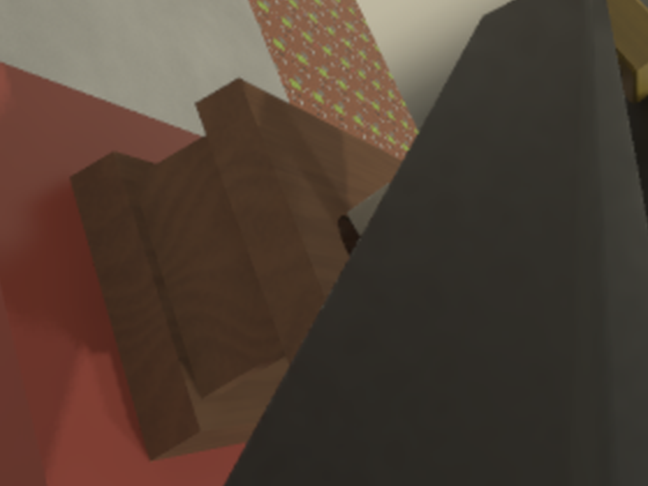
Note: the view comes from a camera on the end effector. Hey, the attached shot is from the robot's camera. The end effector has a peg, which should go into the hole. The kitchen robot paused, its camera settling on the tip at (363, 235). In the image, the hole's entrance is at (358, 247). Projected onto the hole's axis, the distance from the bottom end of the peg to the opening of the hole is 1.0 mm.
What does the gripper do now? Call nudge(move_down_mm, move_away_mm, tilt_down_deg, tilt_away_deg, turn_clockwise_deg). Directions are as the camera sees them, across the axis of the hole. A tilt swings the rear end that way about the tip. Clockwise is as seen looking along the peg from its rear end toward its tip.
nudge(0.9, -1.0, 6, -12, 0)
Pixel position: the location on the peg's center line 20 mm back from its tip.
(487, 145)
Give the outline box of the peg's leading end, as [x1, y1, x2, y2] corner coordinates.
[347, 212, 380, 259]
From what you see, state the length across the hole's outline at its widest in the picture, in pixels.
67
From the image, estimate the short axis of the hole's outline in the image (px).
22
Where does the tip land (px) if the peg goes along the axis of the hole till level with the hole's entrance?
(357, 239)
